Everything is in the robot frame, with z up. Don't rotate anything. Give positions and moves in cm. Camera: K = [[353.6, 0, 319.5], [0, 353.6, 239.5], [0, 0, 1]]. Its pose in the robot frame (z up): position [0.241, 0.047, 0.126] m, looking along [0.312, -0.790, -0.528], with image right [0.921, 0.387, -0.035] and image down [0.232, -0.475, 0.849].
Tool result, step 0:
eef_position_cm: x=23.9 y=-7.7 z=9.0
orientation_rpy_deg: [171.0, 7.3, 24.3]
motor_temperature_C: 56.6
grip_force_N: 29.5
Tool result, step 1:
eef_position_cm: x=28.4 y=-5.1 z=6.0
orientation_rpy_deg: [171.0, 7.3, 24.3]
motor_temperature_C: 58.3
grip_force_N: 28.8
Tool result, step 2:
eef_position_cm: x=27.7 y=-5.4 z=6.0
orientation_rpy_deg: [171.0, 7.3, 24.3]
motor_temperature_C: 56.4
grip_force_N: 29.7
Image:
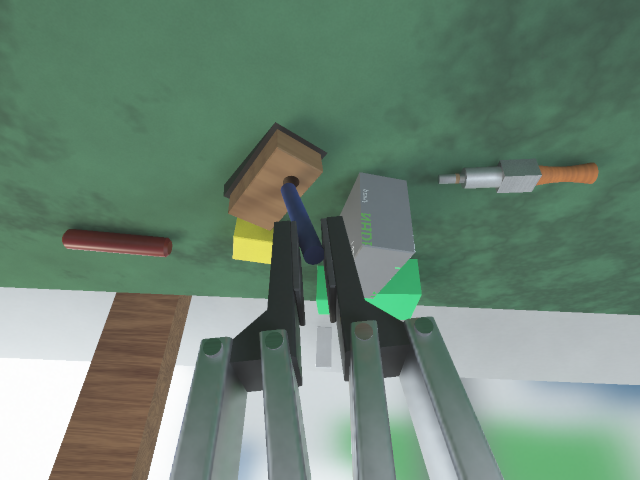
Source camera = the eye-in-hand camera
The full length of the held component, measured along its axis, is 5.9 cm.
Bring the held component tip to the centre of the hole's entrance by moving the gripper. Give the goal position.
x=27.7 y=-5.1 z=5.8
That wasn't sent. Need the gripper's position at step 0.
x=23.9 y=-7.7 z=9.0
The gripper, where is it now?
x=27.7 y=-5.4 z=6.0
